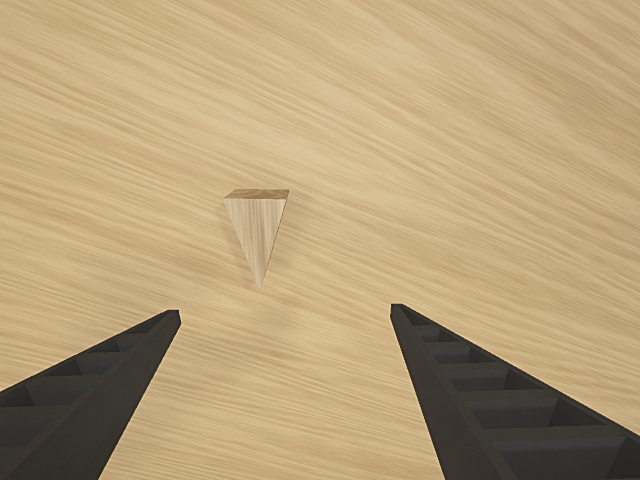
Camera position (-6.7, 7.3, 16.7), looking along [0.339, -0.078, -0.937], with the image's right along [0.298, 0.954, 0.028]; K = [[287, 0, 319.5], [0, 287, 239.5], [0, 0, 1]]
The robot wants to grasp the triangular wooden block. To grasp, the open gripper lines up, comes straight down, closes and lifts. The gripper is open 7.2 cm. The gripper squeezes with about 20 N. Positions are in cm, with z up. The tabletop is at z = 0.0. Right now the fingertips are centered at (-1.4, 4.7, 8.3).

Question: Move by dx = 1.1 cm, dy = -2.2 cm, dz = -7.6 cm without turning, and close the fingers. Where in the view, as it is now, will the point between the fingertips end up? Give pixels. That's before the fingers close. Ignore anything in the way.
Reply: (268, 263)

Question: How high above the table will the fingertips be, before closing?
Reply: 0.7 cm

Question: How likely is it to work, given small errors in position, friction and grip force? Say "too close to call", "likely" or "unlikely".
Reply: likely
